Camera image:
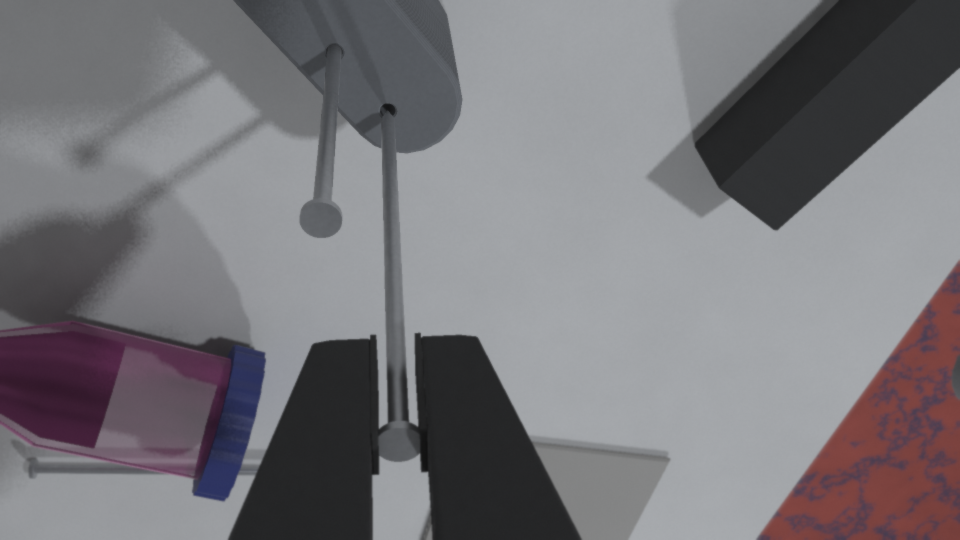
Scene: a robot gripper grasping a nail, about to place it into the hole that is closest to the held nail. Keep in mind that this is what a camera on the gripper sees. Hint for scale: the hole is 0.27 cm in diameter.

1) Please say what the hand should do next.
It's lined up and straight, so slide it straight in.

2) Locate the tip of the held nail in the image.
(387, 111)

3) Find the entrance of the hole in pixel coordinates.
(387, 111)

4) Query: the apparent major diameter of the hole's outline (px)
16 px

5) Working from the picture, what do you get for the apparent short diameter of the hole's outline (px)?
14 px

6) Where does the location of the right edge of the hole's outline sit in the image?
(395, 111)

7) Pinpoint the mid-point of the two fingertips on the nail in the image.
(396, 354)

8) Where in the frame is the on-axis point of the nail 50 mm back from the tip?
(393, 286)

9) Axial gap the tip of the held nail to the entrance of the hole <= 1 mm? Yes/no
Yes

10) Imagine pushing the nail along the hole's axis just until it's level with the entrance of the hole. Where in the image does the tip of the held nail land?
(387, 111)
